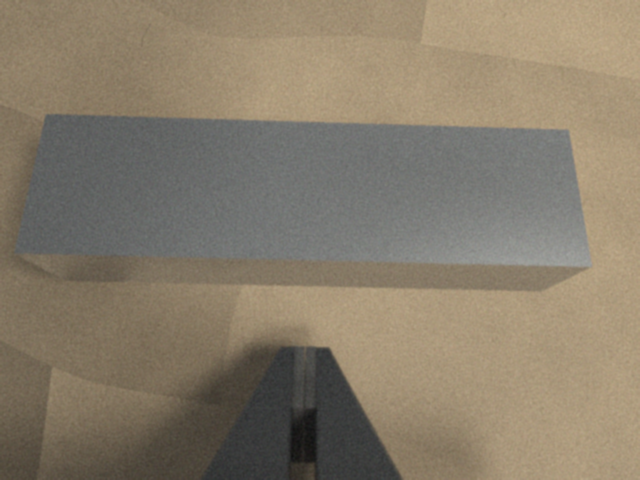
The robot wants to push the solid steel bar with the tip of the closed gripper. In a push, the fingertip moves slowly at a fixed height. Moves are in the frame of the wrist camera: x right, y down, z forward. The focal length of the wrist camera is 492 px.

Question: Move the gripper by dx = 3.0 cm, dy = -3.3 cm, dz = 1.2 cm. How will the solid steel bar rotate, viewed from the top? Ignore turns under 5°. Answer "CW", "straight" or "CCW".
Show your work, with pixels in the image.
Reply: The push goes from (304, 372) to (419, 233).
In the image, it goes mostly up.
The center of mass is at (308, 207). Projected to the push's height, it's at (308, 216).
The push's line passes right of the center of mass.
Pushing up, right of the center of mass, turns it counterclockwise.
Answer: CCW

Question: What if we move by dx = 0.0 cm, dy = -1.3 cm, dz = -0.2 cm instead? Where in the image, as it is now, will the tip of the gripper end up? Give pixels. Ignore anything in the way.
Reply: (304, 320)

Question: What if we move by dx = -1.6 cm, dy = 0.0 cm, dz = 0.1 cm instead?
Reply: (238, 373)

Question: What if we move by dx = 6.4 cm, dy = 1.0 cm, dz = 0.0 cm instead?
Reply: (575, 414)

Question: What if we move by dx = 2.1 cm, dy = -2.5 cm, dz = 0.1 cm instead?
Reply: (392, 265)
